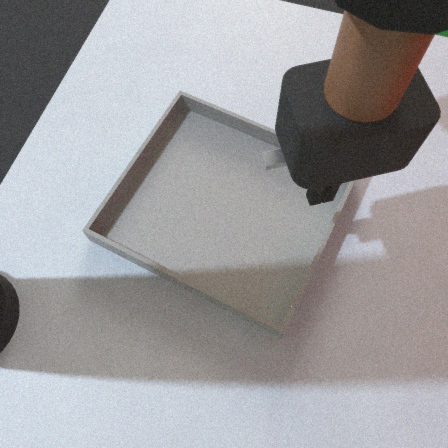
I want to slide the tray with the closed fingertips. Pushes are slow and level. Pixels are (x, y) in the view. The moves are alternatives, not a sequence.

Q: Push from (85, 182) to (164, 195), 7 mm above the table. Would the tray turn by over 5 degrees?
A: No

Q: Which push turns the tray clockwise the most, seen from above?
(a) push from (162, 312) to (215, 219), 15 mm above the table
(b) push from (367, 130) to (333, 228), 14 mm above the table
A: (b)

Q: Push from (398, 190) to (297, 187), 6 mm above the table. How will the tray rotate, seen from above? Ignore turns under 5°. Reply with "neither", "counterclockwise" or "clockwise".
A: counterclockwise

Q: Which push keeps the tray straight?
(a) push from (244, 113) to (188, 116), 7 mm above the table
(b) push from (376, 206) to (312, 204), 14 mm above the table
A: (b)

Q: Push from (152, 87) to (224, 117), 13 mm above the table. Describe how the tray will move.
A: It slides, and turns clockwise by about 20° (seen from above).

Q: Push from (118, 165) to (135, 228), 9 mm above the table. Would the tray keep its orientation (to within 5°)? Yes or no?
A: No

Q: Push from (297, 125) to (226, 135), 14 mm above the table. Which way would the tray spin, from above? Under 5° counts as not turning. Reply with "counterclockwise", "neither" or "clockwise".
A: counterclockwise

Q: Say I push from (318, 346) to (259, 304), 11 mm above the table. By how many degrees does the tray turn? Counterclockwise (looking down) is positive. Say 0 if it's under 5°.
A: -10

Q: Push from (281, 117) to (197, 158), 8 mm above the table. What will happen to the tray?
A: It slides, and turns counterclockwise by about 25° (seen from above).

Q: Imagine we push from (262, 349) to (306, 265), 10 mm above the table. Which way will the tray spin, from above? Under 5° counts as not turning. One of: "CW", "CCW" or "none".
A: CCW

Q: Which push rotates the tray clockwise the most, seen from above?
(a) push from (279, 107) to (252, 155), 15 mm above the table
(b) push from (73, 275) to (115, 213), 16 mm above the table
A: (b)

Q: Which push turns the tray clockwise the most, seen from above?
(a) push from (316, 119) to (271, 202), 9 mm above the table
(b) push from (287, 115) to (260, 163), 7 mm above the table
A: (a)
